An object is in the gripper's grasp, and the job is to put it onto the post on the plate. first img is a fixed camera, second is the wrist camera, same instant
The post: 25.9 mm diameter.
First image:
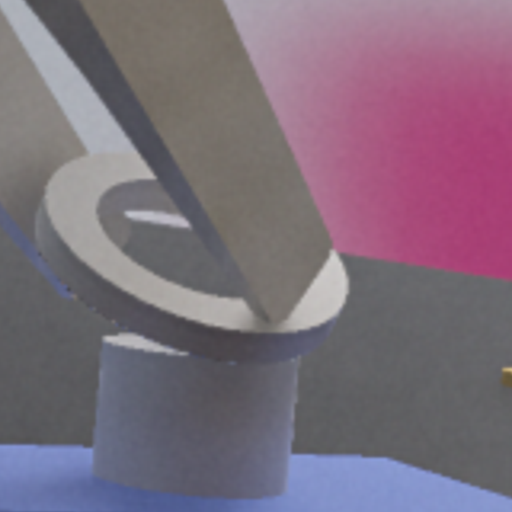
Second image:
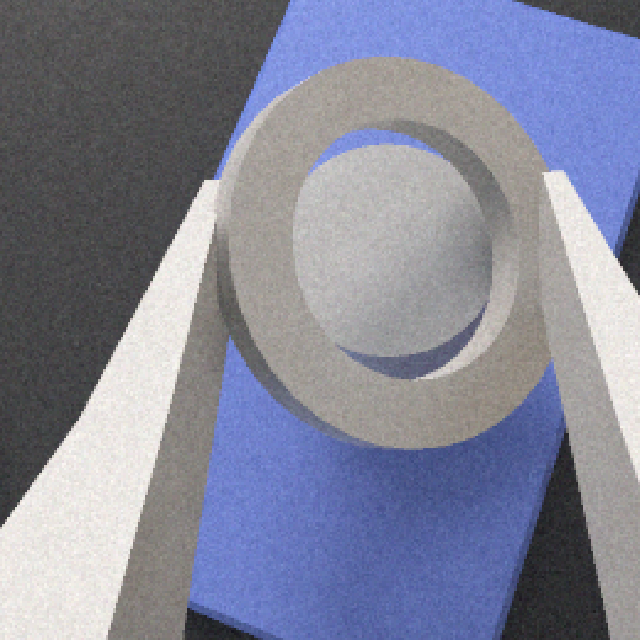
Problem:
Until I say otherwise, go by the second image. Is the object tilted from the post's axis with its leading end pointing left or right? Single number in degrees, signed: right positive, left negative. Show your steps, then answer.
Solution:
Leading end at [386, 253]
10 mm back along its center line: [435, 240]
If it were straight, that would be at [387, 222]
The difference has a component of 48.5 px right
At about 9.95 px/mm, that's 48.5 / 9.95 = 4.9 mm
Its tail end leans asin(4.9 / 10) = 29° that way, so its leading end points left
=> -29
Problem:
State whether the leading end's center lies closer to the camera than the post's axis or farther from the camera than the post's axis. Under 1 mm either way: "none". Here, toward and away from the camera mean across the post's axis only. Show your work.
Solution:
The second image: leading end at [386, 253], post at [387, 247]
The first image: leading end at [183, 269], post at [200, 347]
Let g be the gap along the axis, d the offset away from the second image's camera, and s the offset to the right in the second image
s ≈ -0.1 mm
In the second image it looks -0.7 mm out along the axis: 0.31 g + 0.95 d = -0.7
In the first image it looks 10.0 mm out along the axis: 1.0 g + 0.06 d - 0.06 s = 10.0
Solving: g = 10.2 mm, d = -4.1 mm
=> Closer
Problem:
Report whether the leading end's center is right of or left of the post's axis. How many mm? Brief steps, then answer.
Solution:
Leading end at [386, 253], post at [387, 247]
Gap along the axis ≈ 10.3 mm
Pushed straight on, it lands at [385, 281]
Its miss has a component of 0.8 px left
Scale that way ≈ 8.69 px/mm
Offset = 0.8 / 8.69 = 0.1 mm
=> Left, 0.1 mm
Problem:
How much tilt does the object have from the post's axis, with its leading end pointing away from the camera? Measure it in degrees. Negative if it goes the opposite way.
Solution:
8
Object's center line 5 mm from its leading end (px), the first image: [196, 238]
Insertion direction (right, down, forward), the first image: [-0.08, 1.00, 0.04]
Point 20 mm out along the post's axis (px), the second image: [389, 185]
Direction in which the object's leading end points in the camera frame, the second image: [-0.43, 0.20, 0.88]
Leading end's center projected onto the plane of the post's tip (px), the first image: [177, 347]
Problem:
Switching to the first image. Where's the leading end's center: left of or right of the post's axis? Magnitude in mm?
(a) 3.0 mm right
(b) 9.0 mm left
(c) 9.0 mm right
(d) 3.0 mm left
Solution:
d
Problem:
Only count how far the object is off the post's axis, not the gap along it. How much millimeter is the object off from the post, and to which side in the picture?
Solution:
3.0 mm to the left
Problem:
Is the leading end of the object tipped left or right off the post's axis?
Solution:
Left
